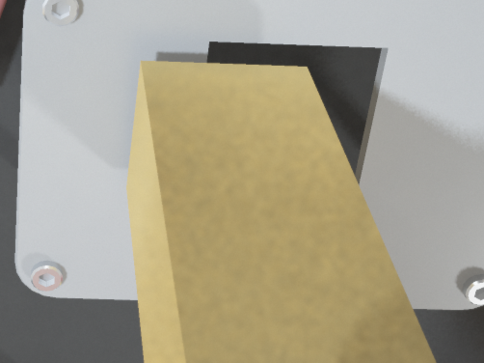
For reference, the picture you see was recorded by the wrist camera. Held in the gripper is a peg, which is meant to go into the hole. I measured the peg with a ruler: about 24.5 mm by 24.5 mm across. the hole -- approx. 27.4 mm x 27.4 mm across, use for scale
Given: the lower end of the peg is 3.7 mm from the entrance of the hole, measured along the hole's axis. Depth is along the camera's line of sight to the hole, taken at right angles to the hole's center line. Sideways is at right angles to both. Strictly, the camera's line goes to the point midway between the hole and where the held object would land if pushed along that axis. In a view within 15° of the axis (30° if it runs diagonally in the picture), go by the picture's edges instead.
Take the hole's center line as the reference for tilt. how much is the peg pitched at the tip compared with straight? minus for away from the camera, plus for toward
+7°

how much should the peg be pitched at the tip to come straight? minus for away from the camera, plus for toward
-7°

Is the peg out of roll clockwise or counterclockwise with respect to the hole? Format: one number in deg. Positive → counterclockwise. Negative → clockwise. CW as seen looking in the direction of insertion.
0

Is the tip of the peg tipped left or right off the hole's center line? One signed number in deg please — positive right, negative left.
4

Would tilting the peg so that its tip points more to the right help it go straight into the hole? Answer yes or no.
no

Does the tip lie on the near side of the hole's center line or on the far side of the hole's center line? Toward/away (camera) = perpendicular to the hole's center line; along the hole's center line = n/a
near side

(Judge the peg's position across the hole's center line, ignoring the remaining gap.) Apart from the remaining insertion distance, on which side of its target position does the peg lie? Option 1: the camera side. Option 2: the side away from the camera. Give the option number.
1

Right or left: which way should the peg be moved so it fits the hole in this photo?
right

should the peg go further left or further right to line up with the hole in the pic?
further right

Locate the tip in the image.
(212, 129)

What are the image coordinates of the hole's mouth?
(285, 123)

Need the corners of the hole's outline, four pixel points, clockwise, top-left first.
(209, 41), (388, 48), (356, 198), (190, 193)

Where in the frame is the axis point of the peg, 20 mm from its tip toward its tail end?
(235, 222)

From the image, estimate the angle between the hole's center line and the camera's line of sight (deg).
33

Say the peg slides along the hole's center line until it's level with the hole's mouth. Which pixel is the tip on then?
(208, 117)
